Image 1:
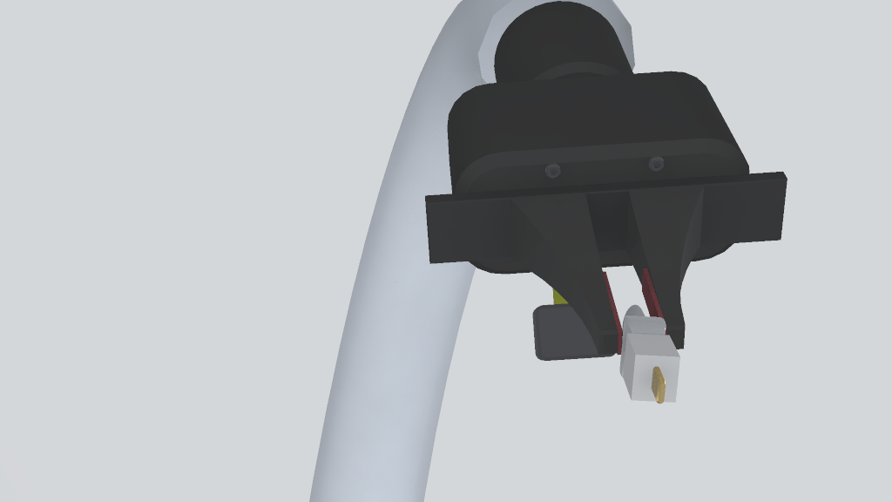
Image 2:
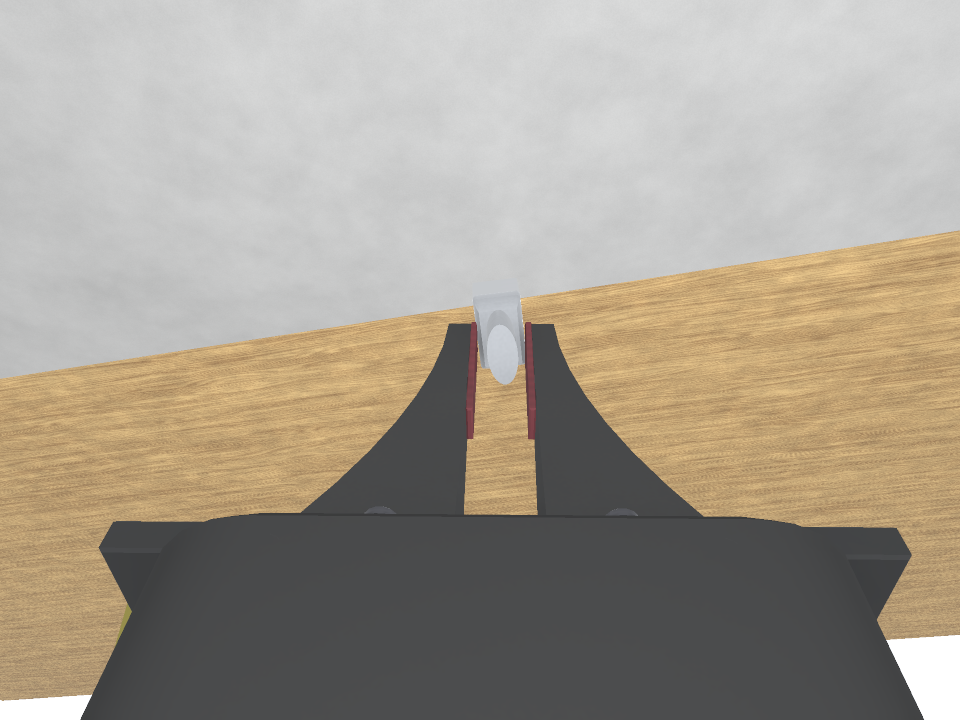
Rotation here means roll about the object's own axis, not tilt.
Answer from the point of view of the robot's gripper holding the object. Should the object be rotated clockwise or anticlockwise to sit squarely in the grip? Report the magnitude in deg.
clockwise, 6°

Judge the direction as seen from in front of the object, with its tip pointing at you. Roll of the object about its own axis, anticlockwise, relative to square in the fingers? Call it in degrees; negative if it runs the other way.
-6
